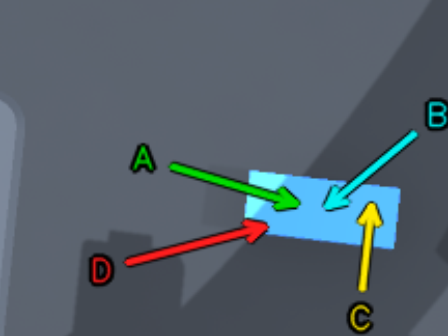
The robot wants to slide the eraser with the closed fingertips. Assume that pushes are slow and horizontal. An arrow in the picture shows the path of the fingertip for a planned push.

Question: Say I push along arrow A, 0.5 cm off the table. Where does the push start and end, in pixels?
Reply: From (172, 166) to (295, 203)

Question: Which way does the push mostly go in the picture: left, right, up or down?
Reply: right

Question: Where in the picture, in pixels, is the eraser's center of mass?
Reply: (321, 210)

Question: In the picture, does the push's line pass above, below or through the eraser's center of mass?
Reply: Through it

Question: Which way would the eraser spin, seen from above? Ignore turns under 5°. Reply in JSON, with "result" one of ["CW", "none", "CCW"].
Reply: {"result": "none"}
